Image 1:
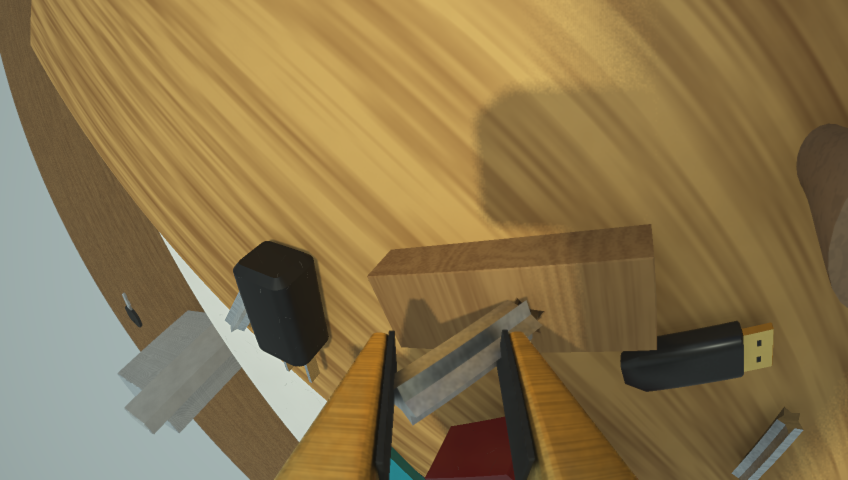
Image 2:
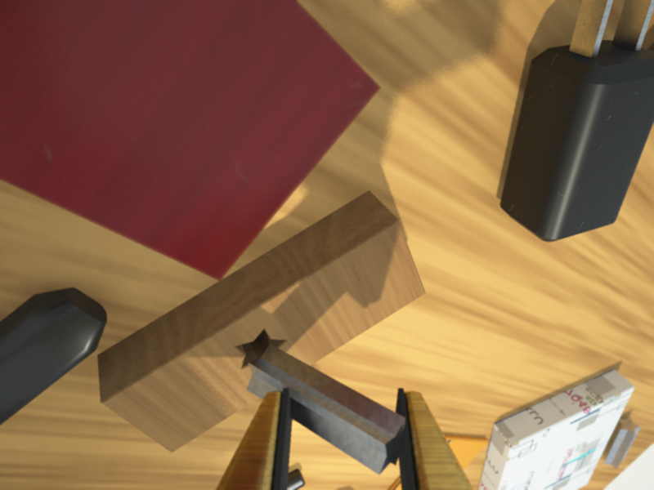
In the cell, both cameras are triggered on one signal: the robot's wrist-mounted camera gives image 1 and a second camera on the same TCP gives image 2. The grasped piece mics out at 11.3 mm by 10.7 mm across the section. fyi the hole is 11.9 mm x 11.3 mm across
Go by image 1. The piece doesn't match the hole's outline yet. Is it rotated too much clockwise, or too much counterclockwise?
It's rotated too much clockwise.

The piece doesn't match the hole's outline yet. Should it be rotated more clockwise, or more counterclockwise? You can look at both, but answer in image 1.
It should be rotated more counterclockwise.

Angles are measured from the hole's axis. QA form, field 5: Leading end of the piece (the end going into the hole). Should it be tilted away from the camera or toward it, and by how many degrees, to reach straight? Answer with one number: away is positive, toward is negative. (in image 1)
9°

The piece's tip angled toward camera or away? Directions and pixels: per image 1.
toward

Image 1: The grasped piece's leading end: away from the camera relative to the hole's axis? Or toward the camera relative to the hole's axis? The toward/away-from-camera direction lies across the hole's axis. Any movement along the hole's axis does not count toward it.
Toward

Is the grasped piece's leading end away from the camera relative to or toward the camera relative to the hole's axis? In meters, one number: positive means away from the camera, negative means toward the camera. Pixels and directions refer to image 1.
-0.003

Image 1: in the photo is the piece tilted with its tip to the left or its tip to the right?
right
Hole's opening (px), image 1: [522, 318]
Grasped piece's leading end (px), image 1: [523, 317]
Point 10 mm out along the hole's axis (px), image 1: [511, 346]
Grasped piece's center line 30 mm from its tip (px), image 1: [422, 388]
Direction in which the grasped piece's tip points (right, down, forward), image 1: [0.79, -0.40, 0.46]
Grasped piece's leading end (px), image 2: [262, 368]
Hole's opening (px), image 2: [260, 350]
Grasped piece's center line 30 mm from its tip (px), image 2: [371, 432]
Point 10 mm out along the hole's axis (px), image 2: [273, 382]
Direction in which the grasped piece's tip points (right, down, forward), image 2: [-0.78, -0.28, 0.56]
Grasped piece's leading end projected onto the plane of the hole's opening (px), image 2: [259, 359]
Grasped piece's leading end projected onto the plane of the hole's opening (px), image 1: [526, 310]

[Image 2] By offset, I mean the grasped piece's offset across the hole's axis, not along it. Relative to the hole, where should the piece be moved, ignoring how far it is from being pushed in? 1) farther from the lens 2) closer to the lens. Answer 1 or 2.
2

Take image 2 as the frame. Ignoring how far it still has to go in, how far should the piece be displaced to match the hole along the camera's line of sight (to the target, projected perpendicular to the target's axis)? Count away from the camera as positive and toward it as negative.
-3 mm
